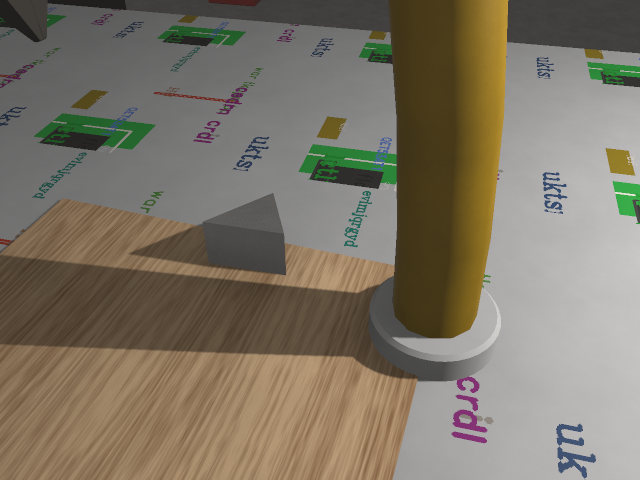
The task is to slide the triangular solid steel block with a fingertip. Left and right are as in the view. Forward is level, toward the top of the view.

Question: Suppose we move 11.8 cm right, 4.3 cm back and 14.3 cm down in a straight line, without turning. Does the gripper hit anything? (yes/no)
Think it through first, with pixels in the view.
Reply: Path of the gripper's tip: (41, 40) to (228, 244)
Height above the table: 16.9 cm to 2.6 cm
After 16.9 cm, a finger hits the triangular solid steel block at (209, 222).
Answer: yes
